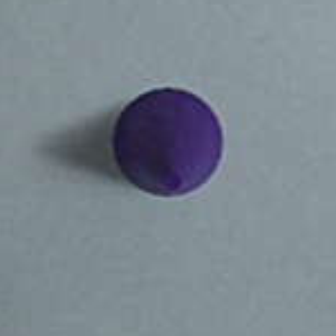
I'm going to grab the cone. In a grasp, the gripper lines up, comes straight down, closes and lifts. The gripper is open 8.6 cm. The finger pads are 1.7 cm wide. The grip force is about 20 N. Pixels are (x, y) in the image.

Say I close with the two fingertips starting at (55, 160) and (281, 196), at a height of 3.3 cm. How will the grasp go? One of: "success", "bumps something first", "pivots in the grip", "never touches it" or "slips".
success
